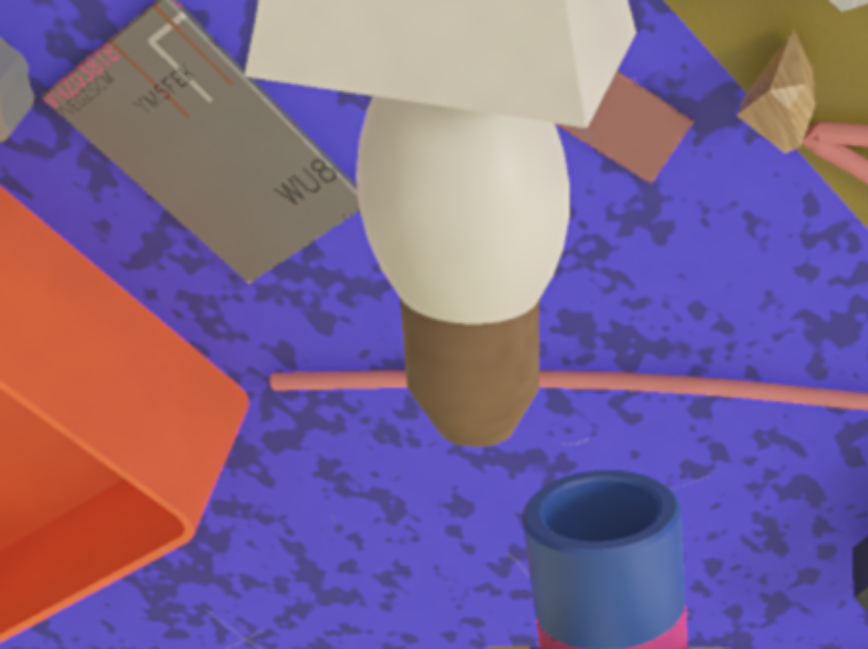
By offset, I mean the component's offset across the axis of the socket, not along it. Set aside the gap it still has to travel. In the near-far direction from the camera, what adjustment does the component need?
Move it farther from the camera.
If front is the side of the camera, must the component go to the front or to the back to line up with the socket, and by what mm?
To the back, 3.8 mm.
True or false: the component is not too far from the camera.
True
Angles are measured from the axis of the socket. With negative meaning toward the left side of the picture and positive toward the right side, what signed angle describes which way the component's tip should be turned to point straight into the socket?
+6°
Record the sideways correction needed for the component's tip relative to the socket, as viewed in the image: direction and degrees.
Right, 6°
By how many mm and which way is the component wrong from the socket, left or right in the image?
9.5 mm left
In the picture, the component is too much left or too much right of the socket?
Too much left
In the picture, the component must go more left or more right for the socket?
More right
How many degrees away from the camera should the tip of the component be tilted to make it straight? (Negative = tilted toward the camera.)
-4°
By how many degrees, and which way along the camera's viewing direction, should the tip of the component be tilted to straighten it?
4° toward the camera
